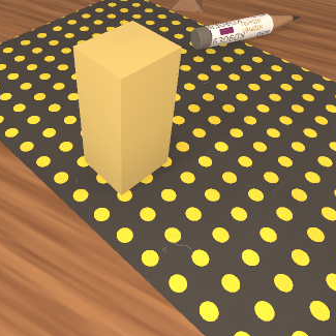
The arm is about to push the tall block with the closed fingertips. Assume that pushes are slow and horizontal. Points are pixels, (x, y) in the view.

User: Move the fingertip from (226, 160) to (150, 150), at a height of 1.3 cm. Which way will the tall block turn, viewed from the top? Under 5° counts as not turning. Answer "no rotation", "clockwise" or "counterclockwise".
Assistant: counterclockwise
